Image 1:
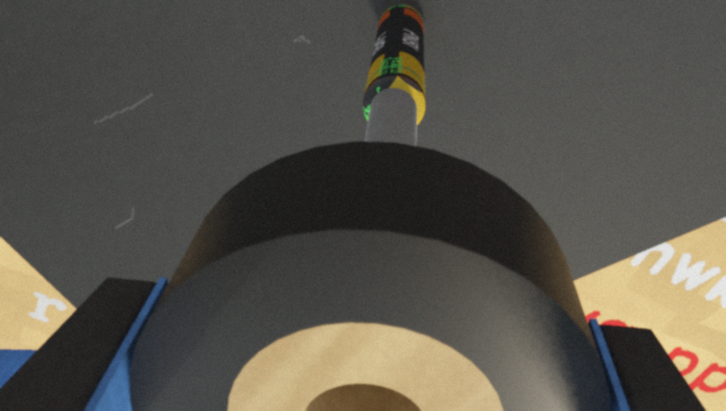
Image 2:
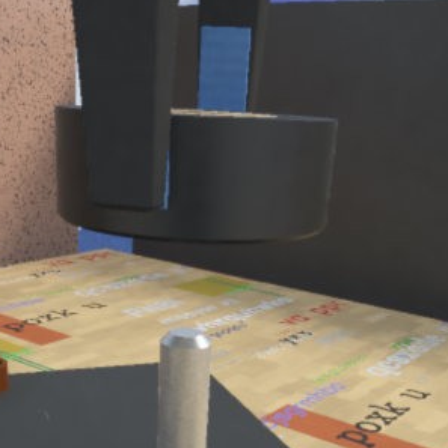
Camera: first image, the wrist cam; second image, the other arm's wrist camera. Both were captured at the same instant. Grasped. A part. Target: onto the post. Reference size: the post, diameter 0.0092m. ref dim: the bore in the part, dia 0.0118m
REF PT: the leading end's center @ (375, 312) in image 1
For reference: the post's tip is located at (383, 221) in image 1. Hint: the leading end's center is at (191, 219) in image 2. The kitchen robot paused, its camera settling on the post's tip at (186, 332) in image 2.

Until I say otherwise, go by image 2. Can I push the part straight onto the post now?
Yes. It's lined up and straight, so slide it straight on.
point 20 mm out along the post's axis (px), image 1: (375, 314)
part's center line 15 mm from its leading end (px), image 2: (196, 123)
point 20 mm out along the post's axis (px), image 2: (191, 216)
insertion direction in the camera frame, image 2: [-0.05, 0.92, 0.40]
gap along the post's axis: 20 mm
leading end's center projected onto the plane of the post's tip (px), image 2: (186, 332)
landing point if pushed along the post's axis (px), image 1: (383, 221)
